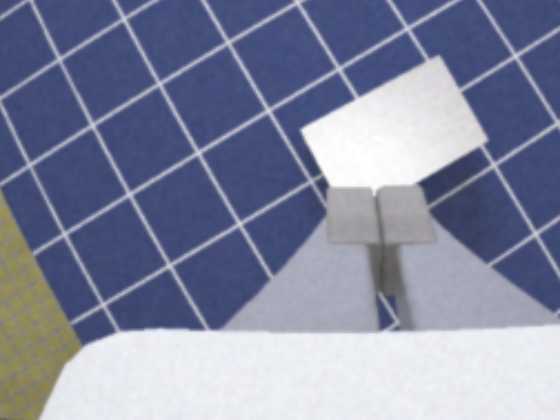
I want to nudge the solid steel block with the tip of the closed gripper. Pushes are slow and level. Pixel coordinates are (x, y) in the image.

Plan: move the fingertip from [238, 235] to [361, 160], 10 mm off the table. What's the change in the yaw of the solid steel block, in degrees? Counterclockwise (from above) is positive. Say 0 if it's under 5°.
0
